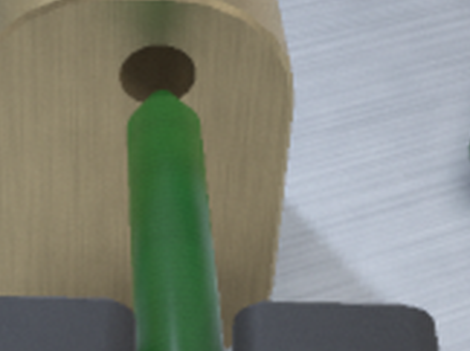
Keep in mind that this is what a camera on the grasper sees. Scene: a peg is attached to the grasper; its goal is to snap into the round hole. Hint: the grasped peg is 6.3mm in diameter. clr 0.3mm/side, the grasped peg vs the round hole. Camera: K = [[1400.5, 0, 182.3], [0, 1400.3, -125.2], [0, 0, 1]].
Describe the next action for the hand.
It's lined up and straight, so slide it straight in.

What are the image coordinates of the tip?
[161, 99]

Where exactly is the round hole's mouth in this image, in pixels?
[157, 75]

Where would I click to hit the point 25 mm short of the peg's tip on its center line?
[177, 327]

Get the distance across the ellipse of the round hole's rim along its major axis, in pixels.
77 px

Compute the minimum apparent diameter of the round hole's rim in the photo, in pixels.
60 px

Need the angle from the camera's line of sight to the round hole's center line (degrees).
40 deg

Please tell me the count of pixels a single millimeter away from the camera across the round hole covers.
8.8

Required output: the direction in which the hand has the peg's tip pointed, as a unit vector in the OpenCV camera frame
[-0.06, -0.51, 0.86]

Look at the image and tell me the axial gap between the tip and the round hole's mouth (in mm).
3.3 mm

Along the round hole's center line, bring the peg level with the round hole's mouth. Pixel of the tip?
[159, 75]

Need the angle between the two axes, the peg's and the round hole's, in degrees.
1 deg
